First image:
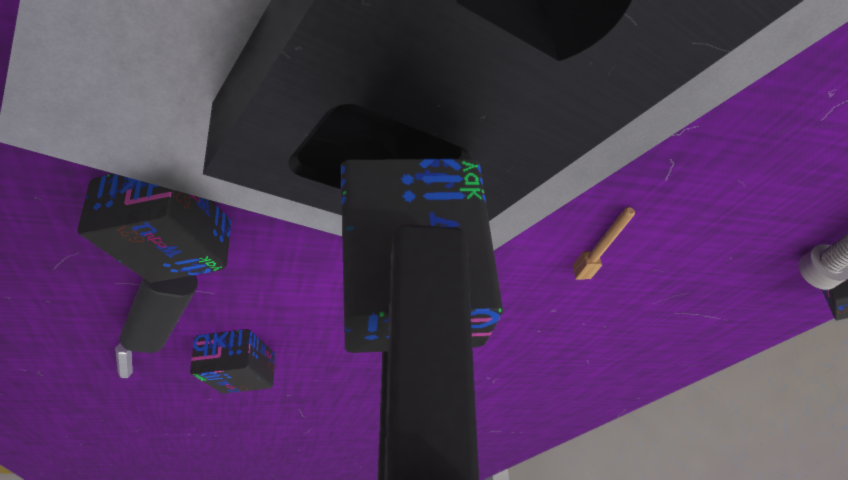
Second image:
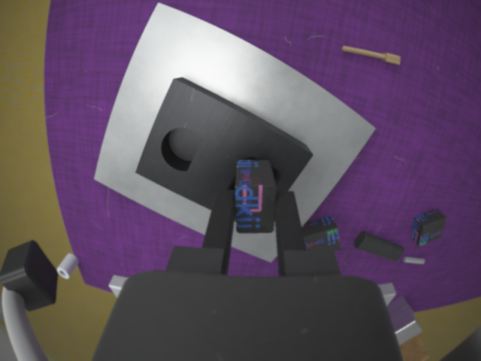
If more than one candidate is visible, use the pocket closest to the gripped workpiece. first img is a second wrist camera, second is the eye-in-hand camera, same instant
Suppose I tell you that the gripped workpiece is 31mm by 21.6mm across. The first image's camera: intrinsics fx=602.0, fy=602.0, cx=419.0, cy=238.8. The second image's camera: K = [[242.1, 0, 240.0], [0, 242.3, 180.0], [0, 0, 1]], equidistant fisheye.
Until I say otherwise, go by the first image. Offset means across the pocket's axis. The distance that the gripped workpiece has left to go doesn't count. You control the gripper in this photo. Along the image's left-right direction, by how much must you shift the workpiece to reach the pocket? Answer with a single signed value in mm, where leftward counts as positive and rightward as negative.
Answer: +6.1 mm

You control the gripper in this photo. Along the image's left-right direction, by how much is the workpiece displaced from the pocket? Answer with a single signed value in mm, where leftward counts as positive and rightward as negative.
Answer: -6.1 mm

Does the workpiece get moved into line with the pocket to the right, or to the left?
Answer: left

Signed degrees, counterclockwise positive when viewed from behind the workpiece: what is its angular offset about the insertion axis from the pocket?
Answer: +29.7

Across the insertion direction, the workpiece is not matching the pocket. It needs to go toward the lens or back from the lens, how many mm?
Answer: Toward the lens, 1.2 mm.

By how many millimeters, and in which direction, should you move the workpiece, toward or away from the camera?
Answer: 1.2 mm toward the camera

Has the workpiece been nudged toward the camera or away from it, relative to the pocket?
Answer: Away from it
